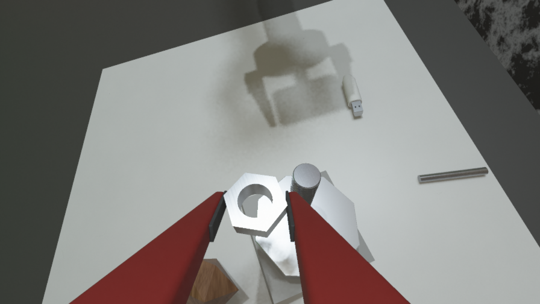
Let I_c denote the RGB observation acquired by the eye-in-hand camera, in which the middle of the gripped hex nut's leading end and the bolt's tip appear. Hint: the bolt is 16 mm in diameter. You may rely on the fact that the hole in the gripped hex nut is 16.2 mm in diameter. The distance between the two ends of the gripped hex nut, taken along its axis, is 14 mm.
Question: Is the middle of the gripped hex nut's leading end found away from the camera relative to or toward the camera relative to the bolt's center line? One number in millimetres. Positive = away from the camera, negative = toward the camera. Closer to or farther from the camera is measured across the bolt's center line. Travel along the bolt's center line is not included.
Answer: -22.5
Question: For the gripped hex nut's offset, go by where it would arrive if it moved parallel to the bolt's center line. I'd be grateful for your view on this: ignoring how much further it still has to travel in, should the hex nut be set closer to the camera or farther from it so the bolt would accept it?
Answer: farther
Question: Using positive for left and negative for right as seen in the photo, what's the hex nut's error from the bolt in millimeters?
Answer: +24.2 mm
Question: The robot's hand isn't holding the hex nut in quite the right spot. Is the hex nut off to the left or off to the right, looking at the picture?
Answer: It's off to the left.
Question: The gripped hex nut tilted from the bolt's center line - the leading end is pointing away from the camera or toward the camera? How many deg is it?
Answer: 1° away
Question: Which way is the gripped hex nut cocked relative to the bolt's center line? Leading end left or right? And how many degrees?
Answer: 1° right
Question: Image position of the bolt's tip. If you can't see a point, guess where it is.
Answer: (306, 175)
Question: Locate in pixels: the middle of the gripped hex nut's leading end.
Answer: (257, 209)
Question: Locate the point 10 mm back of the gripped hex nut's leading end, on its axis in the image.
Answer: (255, 202)
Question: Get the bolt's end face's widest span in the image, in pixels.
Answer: 27
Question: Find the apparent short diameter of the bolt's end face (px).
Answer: 23
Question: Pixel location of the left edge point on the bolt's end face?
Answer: (293, 173)
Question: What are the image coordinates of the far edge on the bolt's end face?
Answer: (307, 163)
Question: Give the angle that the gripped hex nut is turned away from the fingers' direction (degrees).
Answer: 45
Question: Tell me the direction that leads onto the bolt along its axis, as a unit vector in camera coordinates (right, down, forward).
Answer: [0.01, 0.52, 0.85]
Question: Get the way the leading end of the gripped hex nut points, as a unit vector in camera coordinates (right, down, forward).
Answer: [0.02, 0.51, 0.86]
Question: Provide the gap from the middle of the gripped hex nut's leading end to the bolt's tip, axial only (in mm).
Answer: 1.2
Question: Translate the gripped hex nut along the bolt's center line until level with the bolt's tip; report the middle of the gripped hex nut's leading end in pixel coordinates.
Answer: (257, 210)
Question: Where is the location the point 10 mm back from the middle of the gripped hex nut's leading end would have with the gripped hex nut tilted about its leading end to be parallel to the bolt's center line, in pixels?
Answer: (255, 202)
